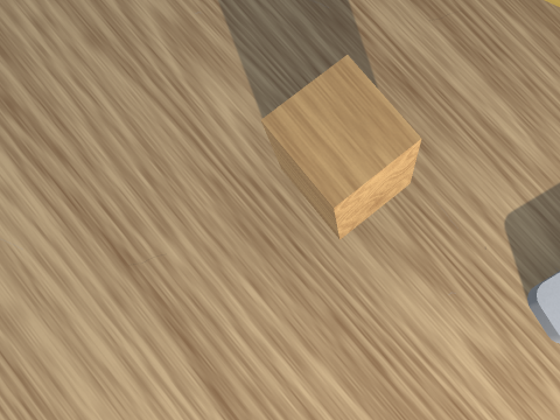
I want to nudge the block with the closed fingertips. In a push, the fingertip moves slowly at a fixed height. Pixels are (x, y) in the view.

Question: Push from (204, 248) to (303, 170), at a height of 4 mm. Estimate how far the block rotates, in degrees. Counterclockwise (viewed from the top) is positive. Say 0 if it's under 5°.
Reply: -27
